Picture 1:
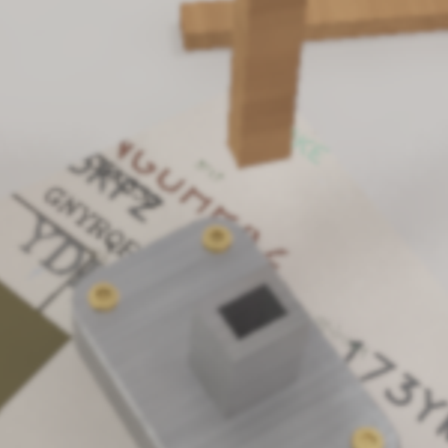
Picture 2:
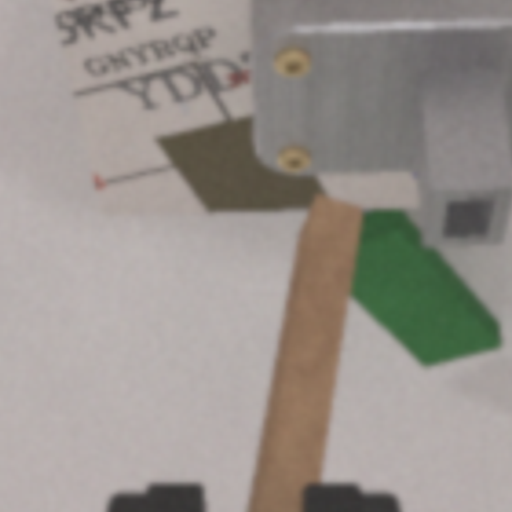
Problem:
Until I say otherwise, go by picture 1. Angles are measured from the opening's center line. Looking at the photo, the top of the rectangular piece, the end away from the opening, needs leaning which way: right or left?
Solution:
right

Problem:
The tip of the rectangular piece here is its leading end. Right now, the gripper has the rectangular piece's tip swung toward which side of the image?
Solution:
Right

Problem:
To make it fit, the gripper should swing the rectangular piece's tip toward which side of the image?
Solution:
Left

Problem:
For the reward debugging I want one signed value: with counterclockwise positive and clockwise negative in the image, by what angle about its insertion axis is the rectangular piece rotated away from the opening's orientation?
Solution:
-15°

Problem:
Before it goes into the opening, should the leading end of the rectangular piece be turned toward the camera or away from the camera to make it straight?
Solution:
away

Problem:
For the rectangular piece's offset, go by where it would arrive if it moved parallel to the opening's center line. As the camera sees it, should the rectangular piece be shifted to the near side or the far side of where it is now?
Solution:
the near side

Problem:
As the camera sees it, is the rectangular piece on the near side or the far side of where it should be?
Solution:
the far side

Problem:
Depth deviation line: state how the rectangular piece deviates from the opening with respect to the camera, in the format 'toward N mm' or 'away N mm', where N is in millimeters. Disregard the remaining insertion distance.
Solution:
away 21.5 mm
